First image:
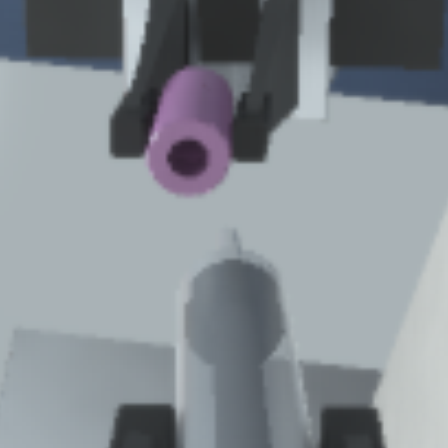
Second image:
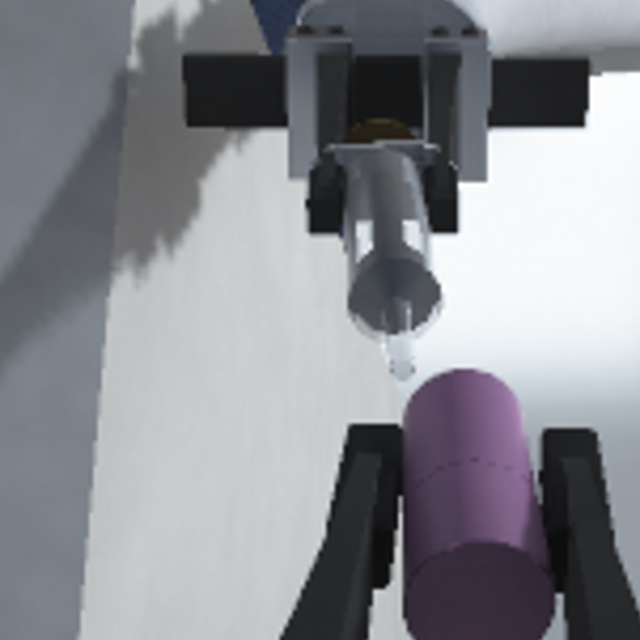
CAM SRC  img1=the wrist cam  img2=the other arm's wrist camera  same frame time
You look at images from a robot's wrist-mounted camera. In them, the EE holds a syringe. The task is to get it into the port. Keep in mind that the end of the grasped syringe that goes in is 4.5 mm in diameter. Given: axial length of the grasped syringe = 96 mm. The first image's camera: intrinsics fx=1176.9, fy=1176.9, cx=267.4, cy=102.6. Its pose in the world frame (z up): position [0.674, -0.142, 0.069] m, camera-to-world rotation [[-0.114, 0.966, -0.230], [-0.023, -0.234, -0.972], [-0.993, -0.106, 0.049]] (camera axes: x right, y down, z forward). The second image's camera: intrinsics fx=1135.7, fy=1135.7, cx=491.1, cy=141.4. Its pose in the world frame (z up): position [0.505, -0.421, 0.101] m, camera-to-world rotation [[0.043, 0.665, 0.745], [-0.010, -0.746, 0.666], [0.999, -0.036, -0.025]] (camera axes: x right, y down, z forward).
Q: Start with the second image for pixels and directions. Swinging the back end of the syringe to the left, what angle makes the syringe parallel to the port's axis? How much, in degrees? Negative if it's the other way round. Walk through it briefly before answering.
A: Tip at (402, 370)
50 mm back along its center line: (388, 237)
If it were straight, that would be at (402, 240)
The difference has a component of 14.2 px to the left
At about 5.32 px/mm, that's 14.2 / 5.32 = 2.7 mm
Its back end leans asin(2.7 / 50) = 3° that way, so its tip points to the right
Answer: -3
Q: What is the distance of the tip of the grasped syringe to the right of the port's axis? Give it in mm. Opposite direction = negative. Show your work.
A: Tip at (402, 370), port at (462, 420)
Gap along the axis ≈ 22.7 mm
Pushed straight in, it lands at (402, 457)
Its miss has a component of 61.6 px to the left
Scale that way ≈ 7.86 px/mm
Offset = 61.6 / 7.86 = 7.8 mm
Answer: -7.8
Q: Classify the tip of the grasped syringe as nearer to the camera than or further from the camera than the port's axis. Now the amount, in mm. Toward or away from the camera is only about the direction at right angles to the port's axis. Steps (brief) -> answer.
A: The second image: tip at (402, 370), port at (462, 420)
The first image: tip at (227, 236), port at (188, 158)
Let g be the gap along the axis, d the offset away from the second image's camera, and s the offset to the right in the second image
s ≈ -7.8 mm
In the second image it looks 8.0 mm out along the axis: 0.52 g - 0.85 d - 0.04 s = 8.0
In the first image it looks 11.7 mm out along the axis: 0.35 g + 0.93 d + 0.1 s = 11.7
Solving: g = 22.7 mm, d = 4.9 mm
Answer: 4.9 mm further
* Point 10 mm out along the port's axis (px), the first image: (185, 178)
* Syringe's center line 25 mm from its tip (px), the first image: (232, 305)
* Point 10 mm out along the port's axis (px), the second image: (459, 380)
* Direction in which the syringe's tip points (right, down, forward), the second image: [0.13, 0.31, -0.94]
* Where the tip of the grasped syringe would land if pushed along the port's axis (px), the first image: (230, 186)
